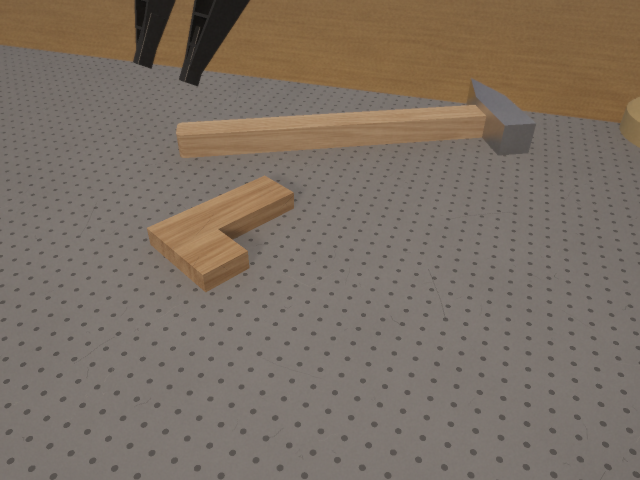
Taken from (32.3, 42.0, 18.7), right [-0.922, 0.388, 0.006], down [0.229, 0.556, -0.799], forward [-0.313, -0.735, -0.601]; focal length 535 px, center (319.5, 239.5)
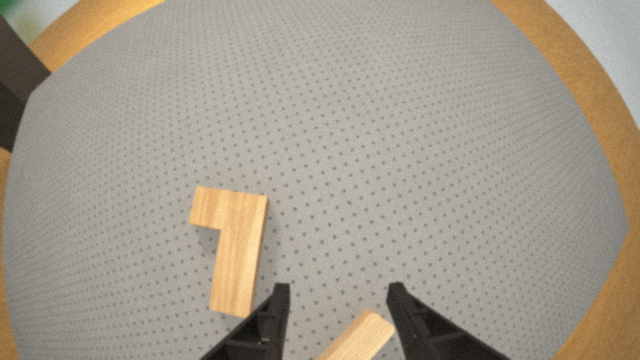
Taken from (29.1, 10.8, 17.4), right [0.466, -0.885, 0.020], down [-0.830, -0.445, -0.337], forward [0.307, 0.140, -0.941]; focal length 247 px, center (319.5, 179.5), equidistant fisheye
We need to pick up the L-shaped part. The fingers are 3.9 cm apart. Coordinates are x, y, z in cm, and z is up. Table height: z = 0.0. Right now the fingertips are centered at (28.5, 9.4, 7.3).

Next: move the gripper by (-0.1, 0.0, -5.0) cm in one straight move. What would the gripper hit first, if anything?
Nothing

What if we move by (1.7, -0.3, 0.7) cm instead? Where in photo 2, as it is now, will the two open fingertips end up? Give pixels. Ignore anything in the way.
(315, 260) and (414, 258)

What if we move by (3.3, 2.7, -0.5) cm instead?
(274, 196) and (361, 198)

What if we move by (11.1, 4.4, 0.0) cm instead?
(321, 63) and (387, 68)

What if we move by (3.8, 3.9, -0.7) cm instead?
(260, 177) and (342, 178)
